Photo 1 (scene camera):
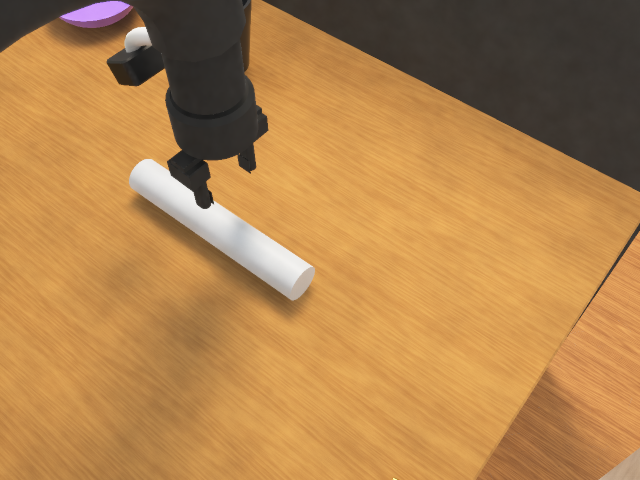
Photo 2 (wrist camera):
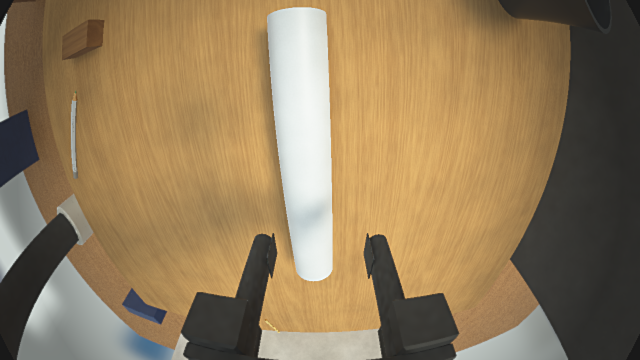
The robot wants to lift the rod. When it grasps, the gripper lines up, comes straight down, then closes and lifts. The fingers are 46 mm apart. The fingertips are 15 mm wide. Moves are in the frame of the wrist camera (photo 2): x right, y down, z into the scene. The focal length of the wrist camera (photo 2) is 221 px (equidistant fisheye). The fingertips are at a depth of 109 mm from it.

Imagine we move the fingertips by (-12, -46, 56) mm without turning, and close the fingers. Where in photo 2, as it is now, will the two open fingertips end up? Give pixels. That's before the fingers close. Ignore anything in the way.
(274, 162) and (335, 162)

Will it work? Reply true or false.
true
